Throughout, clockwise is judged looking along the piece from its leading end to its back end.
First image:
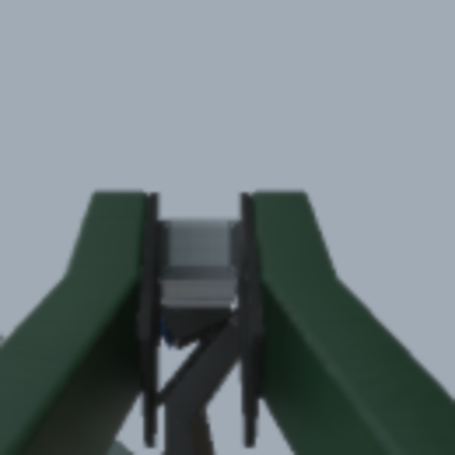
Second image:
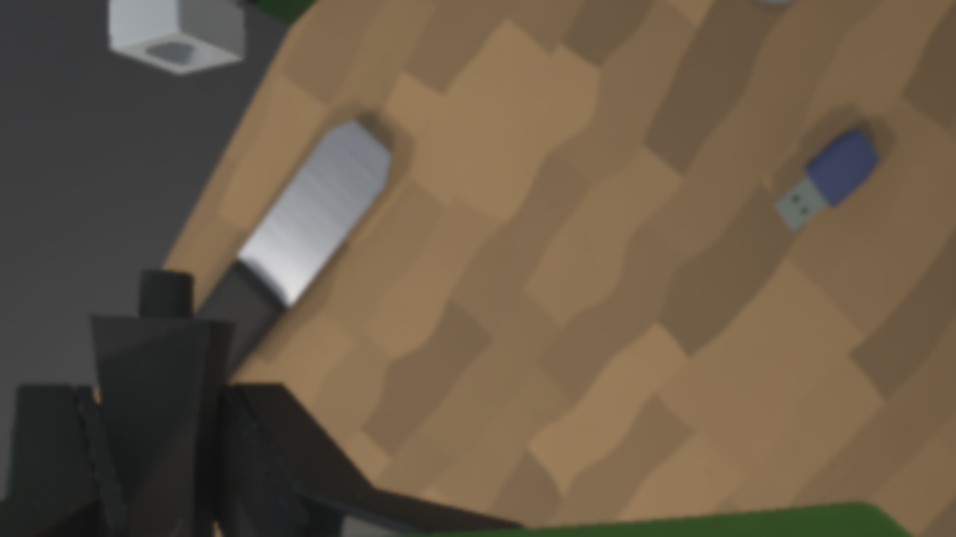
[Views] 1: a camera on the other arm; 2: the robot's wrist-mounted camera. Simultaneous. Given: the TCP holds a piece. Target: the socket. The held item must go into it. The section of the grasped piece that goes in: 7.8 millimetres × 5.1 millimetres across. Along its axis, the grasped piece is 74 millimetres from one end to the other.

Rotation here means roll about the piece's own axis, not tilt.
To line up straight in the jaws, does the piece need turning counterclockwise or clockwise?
counterclockwise

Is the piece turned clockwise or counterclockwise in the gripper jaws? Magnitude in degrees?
25° clockwise
